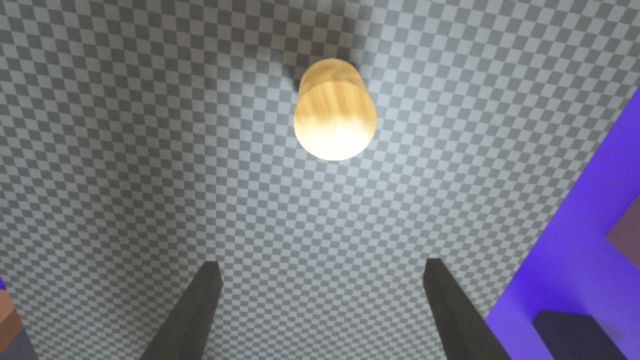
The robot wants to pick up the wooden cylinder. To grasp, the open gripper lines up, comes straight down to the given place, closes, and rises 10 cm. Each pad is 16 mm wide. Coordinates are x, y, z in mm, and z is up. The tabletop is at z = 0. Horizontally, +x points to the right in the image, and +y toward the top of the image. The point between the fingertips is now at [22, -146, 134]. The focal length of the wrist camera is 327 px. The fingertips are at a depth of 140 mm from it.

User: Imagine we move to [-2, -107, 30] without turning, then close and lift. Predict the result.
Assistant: A finger hits the wooden cylinder on the way in.

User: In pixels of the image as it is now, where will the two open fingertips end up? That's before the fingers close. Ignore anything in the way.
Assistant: [215, 105] and [351, 103]
